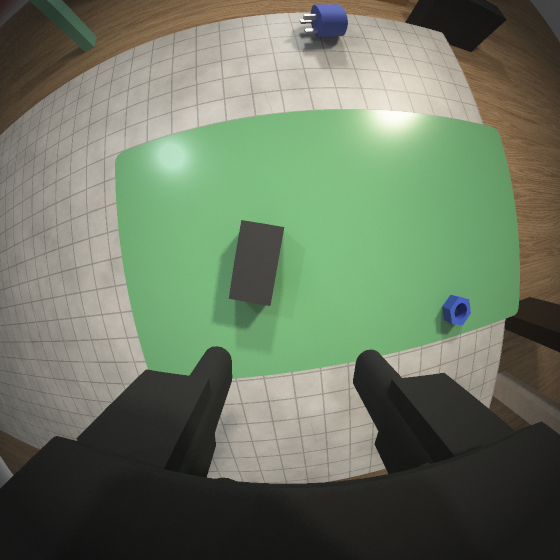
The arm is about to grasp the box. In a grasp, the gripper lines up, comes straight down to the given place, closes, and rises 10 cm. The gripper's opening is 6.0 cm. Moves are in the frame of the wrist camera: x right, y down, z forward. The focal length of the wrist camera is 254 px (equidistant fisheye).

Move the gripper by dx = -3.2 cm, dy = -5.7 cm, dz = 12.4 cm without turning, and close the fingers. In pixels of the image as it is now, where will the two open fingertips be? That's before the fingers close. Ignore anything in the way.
[222, 264] and [284, 267]

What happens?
It's held firmly, and lifts cleanly.
